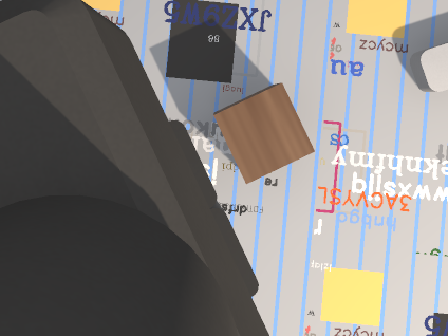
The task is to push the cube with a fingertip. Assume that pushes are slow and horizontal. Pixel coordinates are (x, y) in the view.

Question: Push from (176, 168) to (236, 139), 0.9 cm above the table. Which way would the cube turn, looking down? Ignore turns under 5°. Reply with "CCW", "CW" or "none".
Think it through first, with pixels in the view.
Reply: In the view, it goes mostly right.
The center of mass is at (260, 130).
The push's line passes through the center of mass.
Pushing right, through the center of mass, slides it with almost no turn.
Answer: none
